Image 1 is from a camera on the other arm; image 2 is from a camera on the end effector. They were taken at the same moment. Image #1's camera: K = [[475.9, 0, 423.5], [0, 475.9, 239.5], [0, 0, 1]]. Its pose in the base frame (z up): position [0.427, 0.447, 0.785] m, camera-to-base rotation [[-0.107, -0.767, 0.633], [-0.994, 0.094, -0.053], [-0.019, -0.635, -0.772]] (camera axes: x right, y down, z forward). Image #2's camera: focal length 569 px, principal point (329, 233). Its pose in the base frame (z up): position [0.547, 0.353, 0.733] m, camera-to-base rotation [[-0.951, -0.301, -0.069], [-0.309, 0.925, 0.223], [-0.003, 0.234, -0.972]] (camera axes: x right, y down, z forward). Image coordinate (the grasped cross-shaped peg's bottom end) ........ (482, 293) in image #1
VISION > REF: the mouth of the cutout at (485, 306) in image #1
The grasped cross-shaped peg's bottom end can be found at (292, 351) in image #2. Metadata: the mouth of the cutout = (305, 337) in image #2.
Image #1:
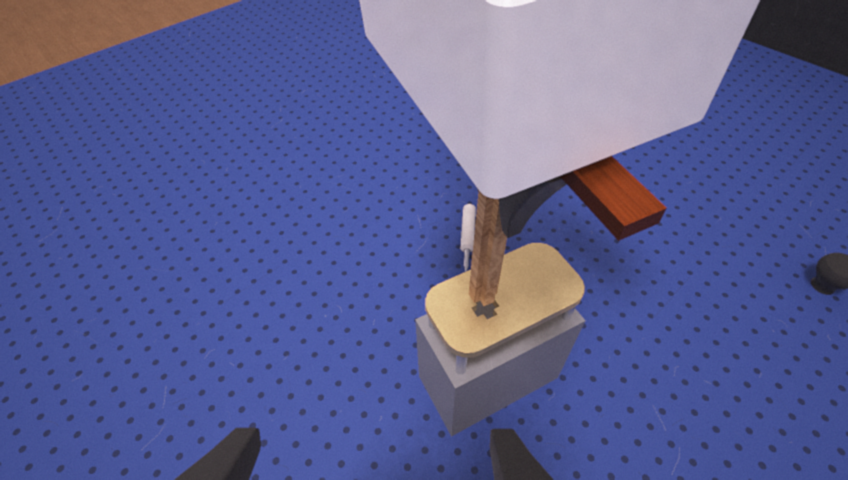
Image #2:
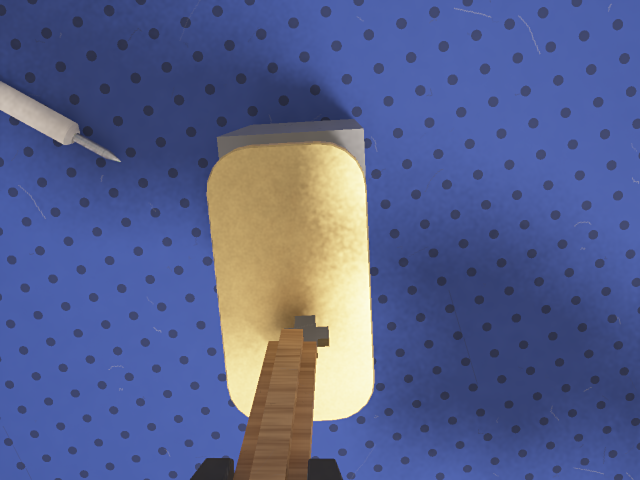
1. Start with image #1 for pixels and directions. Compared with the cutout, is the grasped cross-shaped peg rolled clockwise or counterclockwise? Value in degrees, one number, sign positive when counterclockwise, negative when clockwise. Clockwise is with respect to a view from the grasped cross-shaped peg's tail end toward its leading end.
-4

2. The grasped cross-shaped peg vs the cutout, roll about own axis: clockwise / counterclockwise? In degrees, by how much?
clockwise, 4 degrees

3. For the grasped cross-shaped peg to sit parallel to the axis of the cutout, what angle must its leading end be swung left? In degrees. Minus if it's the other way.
0

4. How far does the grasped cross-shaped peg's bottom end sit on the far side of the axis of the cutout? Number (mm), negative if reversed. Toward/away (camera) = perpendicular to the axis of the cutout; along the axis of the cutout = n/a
2.1

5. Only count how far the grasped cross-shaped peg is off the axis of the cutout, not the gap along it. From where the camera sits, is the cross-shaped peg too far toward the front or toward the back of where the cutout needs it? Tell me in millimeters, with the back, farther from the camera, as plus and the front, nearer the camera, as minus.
+2.1 mm
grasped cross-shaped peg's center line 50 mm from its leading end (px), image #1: (493, 217)
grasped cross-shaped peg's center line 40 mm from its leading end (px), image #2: (276, 454)
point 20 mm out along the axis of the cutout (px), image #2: (301, 375)
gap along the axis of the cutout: 7.0 mm
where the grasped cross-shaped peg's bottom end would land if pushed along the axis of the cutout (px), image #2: (294, 339)
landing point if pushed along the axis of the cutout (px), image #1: (481, 302)

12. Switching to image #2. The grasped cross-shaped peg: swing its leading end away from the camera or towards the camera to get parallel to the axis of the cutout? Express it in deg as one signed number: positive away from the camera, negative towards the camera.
0
